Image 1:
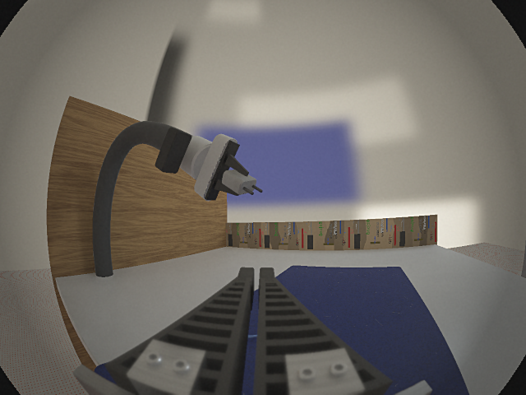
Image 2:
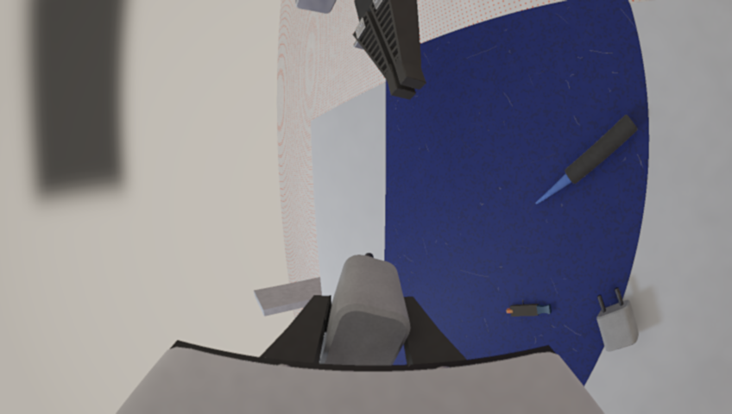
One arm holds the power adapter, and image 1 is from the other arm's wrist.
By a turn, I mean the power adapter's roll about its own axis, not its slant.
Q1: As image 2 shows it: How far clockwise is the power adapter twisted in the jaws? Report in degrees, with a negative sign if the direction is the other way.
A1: 16
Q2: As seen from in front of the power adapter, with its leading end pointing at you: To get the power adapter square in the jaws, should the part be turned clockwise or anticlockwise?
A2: Clockwise
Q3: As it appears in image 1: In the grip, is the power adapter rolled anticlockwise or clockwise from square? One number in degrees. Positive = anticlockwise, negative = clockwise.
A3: 16
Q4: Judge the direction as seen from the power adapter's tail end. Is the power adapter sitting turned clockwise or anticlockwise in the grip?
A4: Clockwise
